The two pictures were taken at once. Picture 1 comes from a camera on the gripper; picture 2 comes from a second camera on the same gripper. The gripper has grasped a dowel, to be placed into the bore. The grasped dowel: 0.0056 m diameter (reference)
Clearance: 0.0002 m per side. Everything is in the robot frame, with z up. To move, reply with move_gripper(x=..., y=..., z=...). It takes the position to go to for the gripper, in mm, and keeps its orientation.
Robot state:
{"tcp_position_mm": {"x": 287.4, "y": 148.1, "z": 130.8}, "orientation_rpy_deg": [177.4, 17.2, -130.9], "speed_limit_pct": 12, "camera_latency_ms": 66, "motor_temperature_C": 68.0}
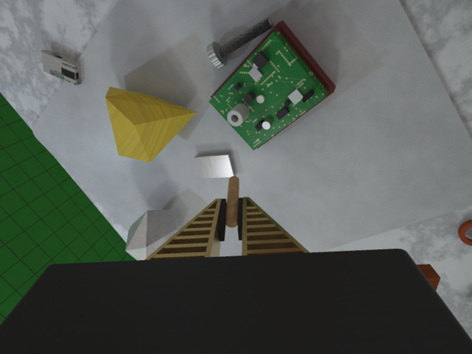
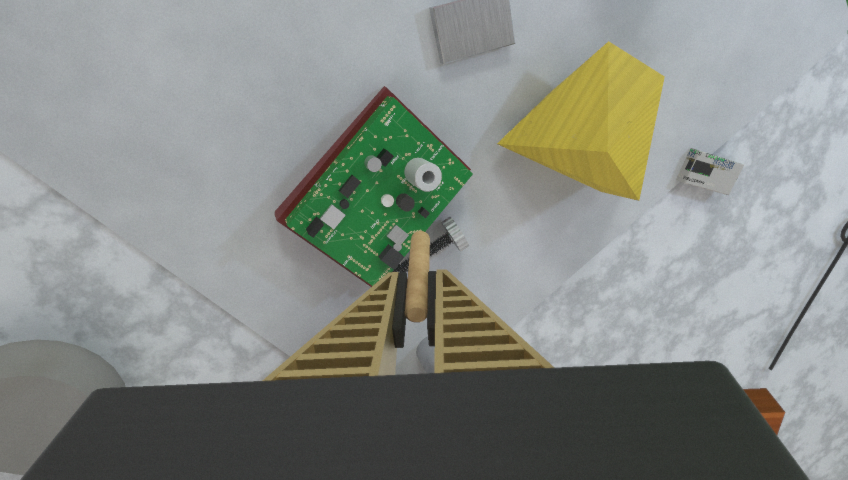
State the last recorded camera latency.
66 ms
